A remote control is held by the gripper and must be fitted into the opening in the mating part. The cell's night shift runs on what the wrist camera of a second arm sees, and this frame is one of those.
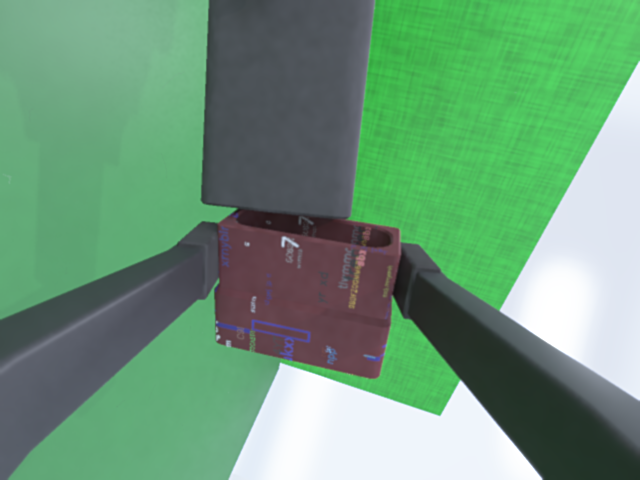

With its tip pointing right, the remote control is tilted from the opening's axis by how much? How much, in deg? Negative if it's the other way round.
-1
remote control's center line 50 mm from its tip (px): [289, 28]
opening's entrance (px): [312, 225]
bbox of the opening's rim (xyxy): [235, 208, 391, 246]
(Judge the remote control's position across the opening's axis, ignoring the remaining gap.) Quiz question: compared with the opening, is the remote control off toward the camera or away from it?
Away from it
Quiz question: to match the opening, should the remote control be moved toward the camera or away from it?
Toward it
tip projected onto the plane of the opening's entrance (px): [275, 218]
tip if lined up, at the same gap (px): [313, 217]
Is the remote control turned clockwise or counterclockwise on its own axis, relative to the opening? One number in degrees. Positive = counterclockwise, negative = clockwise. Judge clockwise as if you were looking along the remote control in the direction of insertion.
5
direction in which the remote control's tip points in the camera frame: [-0.10, 0.98, 0.17]
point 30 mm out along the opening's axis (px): [322, 117]
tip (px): [276, 210]
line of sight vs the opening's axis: 68°
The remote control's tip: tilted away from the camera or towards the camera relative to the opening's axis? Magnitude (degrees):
towards, 15°
